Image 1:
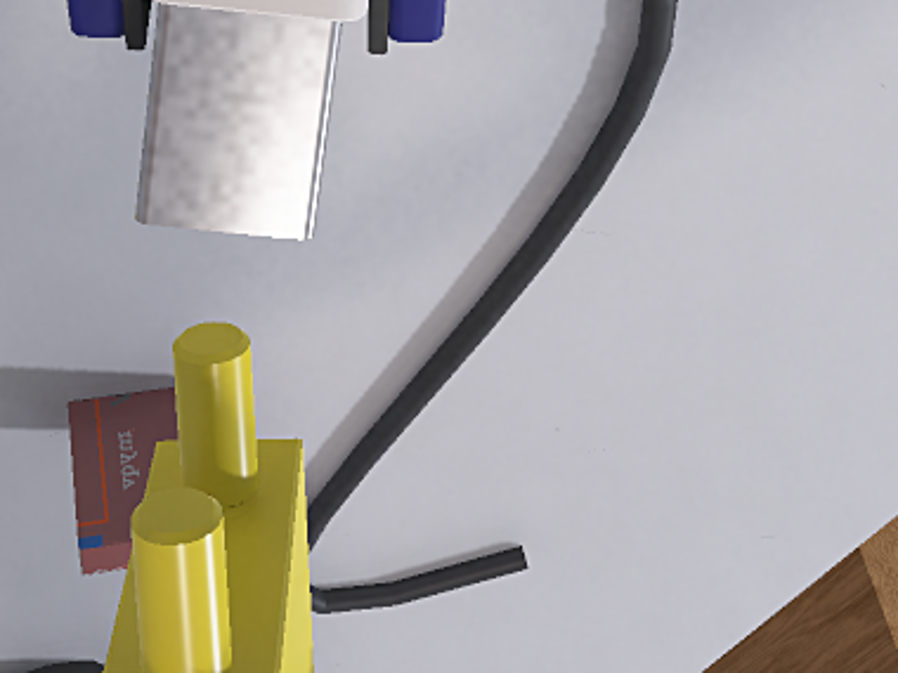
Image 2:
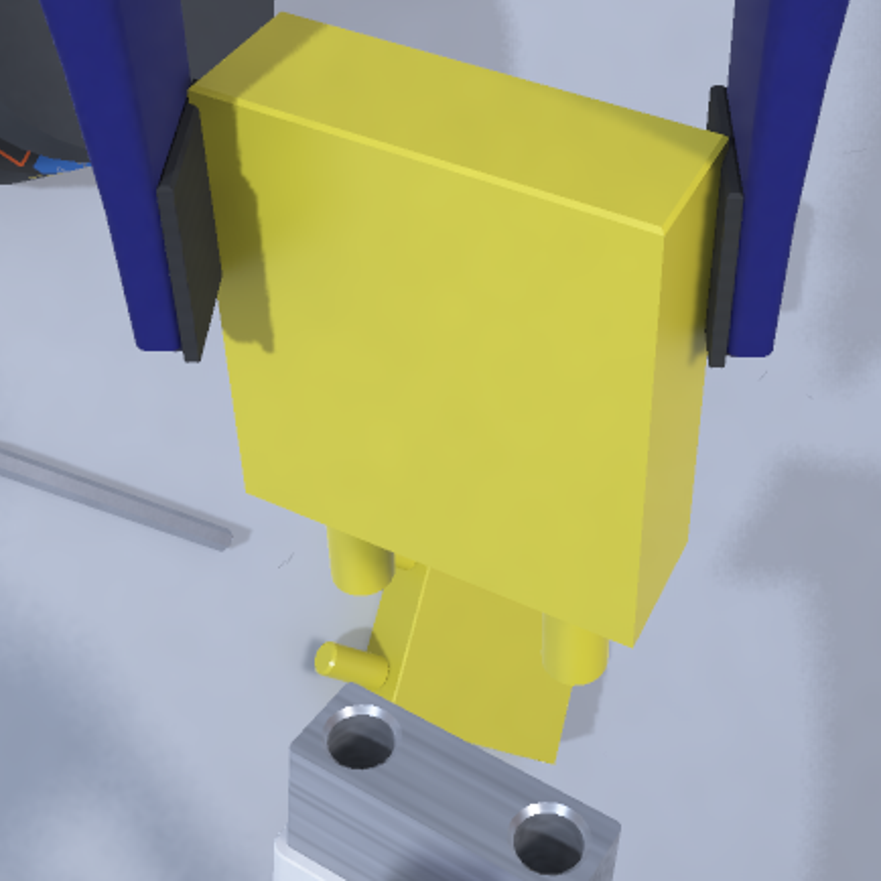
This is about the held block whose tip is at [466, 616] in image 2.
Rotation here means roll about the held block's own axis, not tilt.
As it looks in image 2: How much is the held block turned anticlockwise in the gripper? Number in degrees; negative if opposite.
-26
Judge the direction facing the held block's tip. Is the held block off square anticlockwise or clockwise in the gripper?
anticlockwise
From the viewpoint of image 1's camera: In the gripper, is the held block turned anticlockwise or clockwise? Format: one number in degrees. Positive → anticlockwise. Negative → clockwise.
26
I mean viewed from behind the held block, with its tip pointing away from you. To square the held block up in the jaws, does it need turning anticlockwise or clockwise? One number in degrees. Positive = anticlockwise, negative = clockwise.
26
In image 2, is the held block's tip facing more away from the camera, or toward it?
away
